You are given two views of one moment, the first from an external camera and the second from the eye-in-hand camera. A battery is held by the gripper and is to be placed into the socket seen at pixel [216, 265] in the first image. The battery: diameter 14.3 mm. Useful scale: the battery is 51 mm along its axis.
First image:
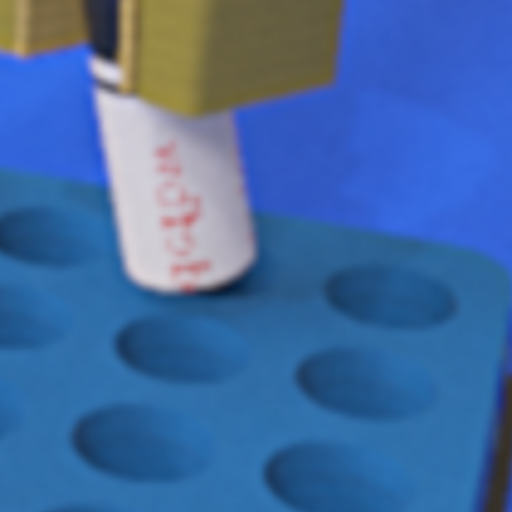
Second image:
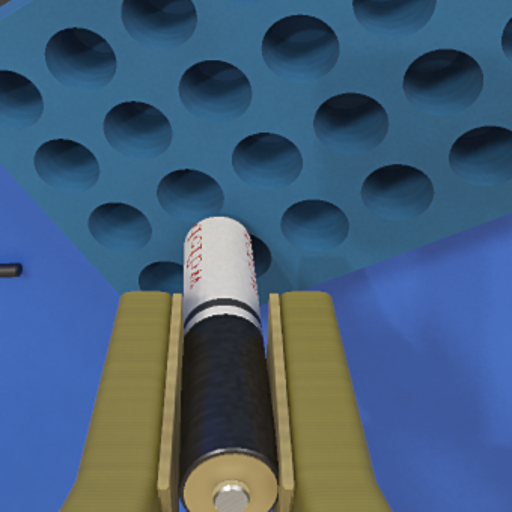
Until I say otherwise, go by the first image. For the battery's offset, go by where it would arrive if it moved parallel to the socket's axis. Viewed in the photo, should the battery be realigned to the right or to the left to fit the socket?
Right
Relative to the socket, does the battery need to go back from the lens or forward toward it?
Back from the lens, 9.4 mm.
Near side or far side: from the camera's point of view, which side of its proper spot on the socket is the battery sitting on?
Near side
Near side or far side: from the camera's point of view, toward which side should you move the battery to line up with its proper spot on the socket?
Far side
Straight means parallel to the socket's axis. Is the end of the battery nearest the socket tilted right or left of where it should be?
right
